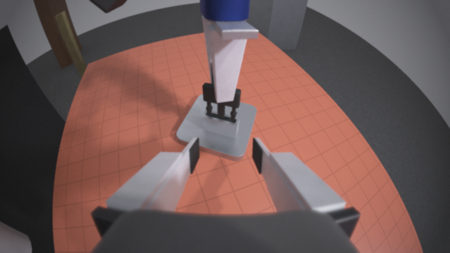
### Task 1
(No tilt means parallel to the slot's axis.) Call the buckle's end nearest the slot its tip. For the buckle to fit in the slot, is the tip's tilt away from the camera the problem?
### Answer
No
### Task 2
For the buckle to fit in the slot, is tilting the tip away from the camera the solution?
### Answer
Yes
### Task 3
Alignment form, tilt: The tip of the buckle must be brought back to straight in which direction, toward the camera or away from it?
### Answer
The tip must be brought back 4.8° away from the camera.
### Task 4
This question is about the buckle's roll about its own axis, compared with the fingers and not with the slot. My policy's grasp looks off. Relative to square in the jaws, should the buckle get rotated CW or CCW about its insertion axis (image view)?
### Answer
CCW
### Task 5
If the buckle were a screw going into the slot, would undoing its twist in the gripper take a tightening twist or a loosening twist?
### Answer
It would take a loosening twist of 31.1 degrees.
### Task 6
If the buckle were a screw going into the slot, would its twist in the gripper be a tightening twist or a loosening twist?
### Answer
It would be a tightening twist of 31.1 degrees.
